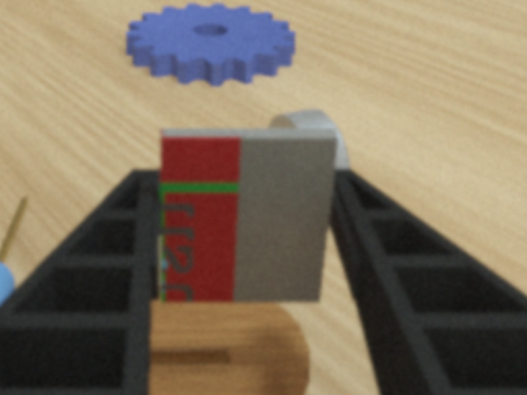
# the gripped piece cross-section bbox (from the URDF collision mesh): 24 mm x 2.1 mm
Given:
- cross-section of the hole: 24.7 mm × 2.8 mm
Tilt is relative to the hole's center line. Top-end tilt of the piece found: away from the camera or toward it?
The top end is tilted 13.0° toward the camera.
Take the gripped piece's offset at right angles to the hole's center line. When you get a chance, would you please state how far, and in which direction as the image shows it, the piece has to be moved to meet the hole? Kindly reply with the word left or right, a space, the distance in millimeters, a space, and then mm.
left 14 mm
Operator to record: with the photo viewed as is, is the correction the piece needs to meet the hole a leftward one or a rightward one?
Leftward
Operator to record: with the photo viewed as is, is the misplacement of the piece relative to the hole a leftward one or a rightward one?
Rightward
